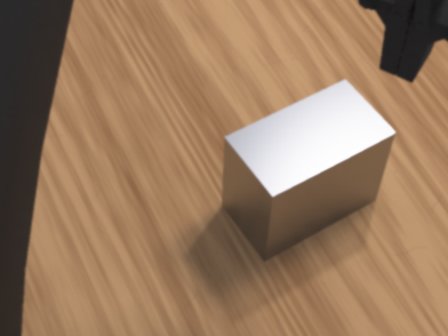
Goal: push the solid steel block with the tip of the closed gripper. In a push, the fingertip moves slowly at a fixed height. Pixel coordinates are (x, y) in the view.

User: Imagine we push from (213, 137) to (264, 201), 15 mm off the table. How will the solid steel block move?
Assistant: It slides, and turns counterclockwise by about 45° (seen from above).
